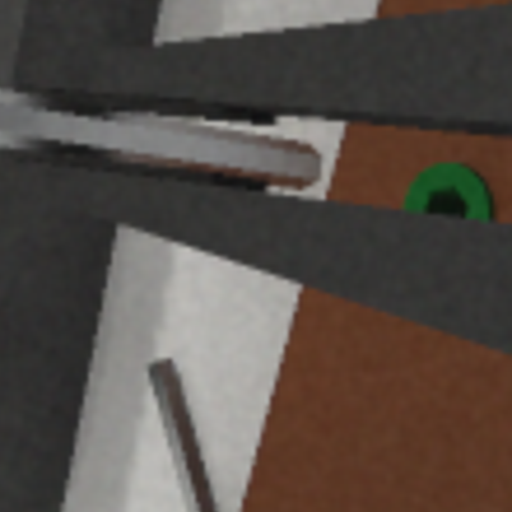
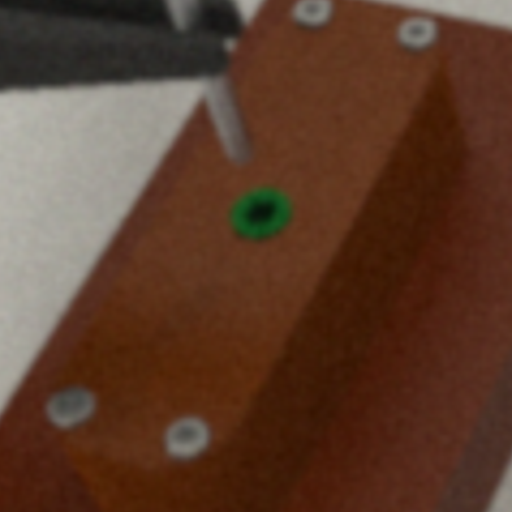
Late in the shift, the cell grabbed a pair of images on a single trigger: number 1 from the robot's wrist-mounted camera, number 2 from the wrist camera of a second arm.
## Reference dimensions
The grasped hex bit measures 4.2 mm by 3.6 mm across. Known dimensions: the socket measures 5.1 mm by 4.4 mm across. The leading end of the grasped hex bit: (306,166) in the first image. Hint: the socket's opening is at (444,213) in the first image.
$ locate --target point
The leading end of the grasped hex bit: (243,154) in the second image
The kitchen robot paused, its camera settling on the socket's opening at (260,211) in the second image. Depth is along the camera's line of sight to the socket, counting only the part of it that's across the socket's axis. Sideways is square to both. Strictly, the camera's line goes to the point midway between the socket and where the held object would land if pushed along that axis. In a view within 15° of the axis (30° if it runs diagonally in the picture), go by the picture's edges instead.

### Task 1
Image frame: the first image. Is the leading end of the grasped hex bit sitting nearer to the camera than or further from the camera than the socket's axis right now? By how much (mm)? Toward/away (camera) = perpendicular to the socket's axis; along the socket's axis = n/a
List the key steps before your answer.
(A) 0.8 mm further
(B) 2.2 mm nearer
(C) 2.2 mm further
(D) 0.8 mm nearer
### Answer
The first image: tip at (306,166), socket at (444,213)
The second image: tip at (243,154), socket at (260,211)
Let g be the gap along the axis, d the offset away from the first image's camera, and s the offset downward in the first image
s ≈ -2.2 mm
In the first image it looks 11.8 mm out along the axis: 0.59 g + 0.81 d + 0.01 s = 11.8
In the second image it looks 8.7 mm out along the axis: 0.65 g - 0.42 d + 0.63 s = 8.7
Solving: g = 17.0 mm, d = 2.2 mm
Answer: C
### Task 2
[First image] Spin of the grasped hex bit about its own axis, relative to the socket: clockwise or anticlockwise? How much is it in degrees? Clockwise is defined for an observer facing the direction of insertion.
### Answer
Unclear from this view: probably between 15 degrees clockwise and 14 degrees anticlockwise. I'd look again from closer, or from another side.
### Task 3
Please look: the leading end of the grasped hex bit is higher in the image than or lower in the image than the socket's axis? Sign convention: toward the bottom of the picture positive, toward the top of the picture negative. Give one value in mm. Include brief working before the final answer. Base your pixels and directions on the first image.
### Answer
Tip at (306,166), socket at (444,213)
Gap along the axis ≈ 17.0 mm
Pushed straight in, it lands at (427,186)
Its miss has a component of 24.4 px toward the top of the picture
Scale that way ≈ 10.98 px/mm
Offset = 24.4 / 10.98 = 2.2 mm
Answer: -2.2
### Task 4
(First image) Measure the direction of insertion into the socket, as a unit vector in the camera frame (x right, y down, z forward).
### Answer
[0.76, 0.13, 0.64]
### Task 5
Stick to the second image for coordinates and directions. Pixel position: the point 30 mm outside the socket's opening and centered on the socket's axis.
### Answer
(211,84)
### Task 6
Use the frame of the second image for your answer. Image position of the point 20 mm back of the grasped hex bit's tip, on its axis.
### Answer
(209,65)
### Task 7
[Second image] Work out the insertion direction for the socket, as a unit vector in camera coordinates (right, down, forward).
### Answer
[0.05, 0.64, 0.77]
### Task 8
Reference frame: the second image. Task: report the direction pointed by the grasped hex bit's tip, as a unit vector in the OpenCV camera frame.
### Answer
[0.05, 0.64, 0.77]
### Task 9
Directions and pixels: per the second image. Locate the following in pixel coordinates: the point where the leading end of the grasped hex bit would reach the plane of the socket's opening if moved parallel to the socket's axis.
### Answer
(270,224)
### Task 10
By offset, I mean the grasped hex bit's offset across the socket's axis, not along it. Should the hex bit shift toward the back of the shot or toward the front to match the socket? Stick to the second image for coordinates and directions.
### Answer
Toward the back
